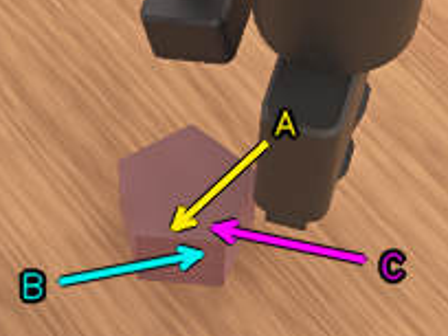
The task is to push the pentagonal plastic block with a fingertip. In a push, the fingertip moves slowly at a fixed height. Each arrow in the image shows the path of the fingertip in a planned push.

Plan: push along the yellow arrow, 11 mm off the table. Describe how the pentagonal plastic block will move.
It slides along with almost no turn.
